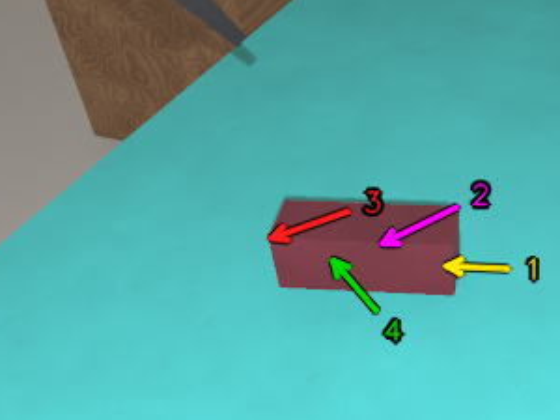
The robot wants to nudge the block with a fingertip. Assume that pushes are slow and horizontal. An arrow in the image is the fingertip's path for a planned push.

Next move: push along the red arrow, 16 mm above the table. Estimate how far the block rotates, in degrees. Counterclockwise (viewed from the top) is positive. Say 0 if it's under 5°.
13
